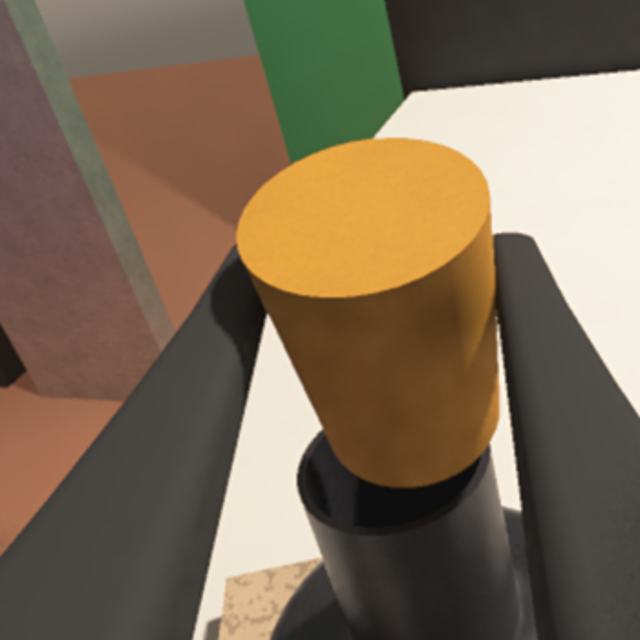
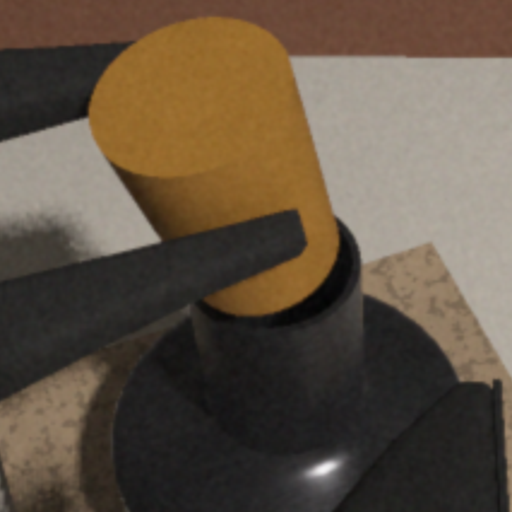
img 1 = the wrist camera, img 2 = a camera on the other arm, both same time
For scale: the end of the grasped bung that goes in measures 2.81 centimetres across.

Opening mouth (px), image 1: (392, 457)
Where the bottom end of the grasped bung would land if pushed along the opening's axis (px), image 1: (425, 462)
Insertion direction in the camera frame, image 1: [0.19, 0.83, 0.52]
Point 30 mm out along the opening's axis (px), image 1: (348, 299)
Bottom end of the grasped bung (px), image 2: (262, 249)
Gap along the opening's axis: 10.3 mm
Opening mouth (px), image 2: (272, 263)
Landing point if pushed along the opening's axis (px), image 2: (267, 288)
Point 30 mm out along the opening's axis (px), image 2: (257, 139)
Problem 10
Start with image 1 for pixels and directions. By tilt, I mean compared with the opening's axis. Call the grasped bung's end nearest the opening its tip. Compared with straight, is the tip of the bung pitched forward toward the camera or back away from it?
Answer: The tip is pitched back away from the camera.
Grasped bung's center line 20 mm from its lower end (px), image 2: (227, 173)
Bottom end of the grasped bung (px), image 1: (412, 411)
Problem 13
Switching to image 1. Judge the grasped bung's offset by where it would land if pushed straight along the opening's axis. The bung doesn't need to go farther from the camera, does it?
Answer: Yes, it does.
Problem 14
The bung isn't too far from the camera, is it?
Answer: No, it isn't.
